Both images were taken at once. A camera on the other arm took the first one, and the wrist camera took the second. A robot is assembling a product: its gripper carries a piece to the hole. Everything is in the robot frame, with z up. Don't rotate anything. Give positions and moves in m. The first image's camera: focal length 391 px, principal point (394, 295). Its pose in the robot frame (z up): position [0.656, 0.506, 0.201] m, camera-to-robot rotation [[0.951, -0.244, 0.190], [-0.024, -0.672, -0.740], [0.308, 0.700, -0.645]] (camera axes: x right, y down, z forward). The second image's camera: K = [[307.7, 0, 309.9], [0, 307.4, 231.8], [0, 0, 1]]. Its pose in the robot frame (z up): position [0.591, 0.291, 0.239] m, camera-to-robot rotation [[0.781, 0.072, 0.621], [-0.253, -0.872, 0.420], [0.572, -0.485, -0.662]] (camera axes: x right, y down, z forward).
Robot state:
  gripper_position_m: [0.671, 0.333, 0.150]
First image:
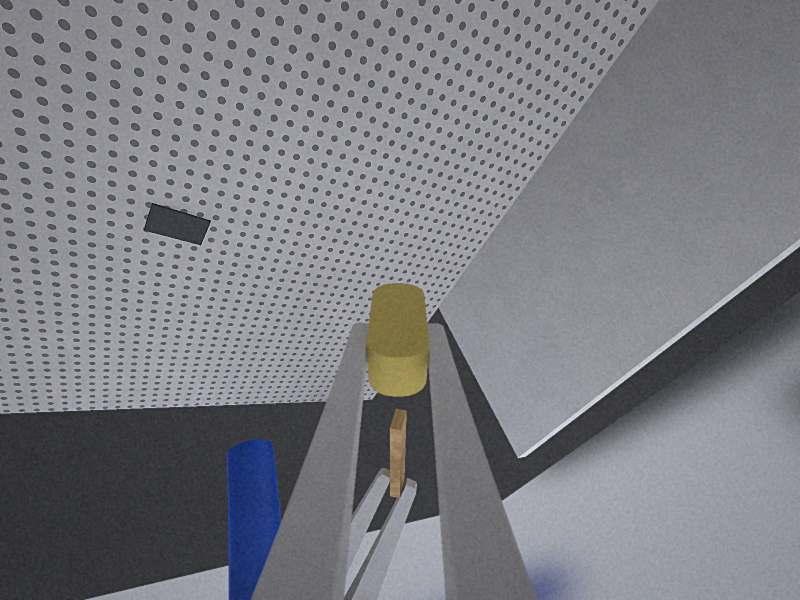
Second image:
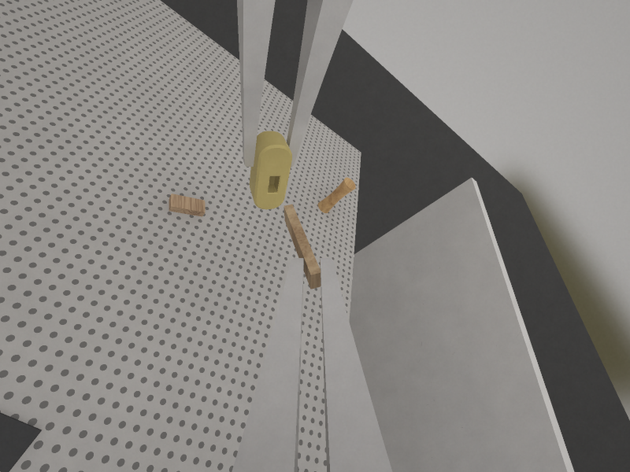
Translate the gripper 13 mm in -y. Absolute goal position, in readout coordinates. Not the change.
[0.671, 0.320, 0.150]
